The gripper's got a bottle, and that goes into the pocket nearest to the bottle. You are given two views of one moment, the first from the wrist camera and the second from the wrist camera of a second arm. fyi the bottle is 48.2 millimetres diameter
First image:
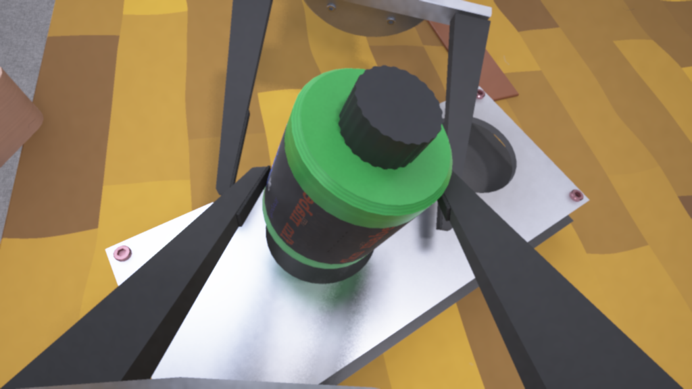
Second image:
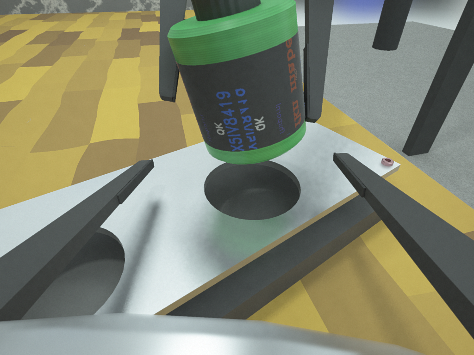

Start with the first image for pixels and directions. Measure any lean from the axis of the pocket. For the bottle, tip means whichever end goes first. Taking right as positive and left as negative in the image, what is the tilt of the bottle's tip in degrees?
-13°
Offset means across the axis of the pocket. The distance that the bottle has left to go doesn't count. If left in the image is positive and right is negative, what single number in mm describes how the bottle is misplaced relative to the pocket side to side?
+0.8 mm
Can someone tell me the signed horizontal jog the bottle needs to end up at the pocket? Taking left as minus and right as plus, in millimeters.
+0.8 mm
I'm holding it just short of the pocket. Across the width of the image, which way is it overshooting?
To the left.
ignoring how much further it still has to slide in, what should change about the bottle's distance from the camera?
make it farther
